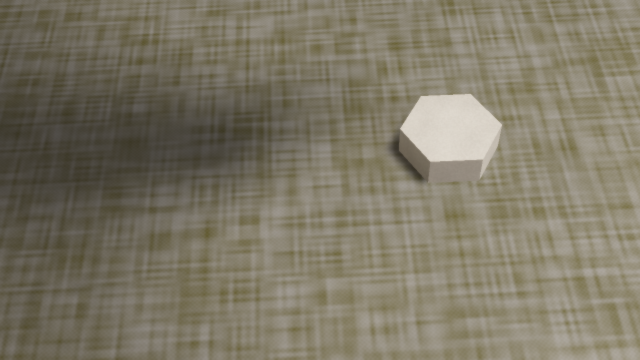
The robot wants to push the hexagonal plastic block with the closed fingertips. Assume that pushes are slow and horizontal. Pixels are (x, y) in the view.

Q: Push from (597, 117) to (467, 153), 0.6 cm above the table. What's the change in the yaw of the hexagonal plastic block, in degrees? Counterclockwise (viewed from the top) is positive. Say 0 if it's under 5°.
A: -30
